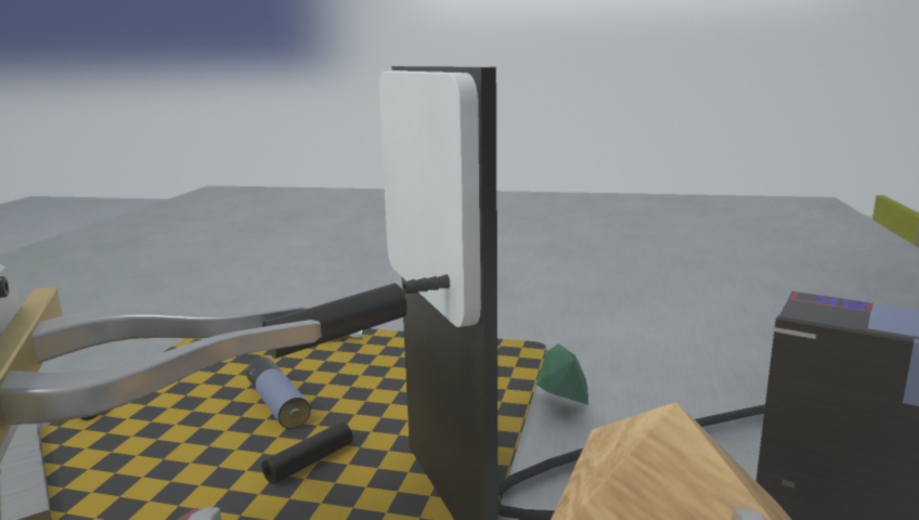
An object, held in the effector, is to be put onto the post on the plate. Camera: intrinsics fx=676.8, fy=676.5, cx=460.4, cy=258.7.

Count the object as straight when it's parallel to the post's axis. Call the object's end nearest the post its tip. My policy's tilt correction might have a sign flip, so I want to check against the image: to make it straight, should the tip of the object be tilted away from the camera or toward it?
The tip should be tilted toward the camera.

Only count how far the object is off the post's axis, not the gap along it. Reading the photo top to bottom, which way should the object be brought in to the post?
Toward the top

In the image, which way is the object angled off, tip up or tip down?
Tip up

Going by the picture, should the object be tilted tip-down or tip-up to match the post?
tip-down

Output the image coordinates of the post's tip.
[404, 287]

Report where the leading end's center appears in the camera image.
[399, 299]

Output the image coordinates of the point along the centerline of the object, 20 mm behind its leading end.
[330, 321]

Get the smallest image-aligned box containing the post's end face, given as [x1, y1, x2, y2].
[403, 281, 406, 293]

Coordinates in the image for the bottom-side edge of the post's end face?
[405, 293]

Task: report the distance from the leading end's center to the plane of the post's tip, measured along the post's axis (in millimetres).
2 mm

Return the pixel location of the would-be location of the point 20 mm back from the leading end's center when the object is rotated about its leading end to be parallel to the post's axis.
[325, 311]

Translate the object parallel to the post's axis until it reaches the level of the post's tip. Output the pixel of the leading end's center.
[407, 298]
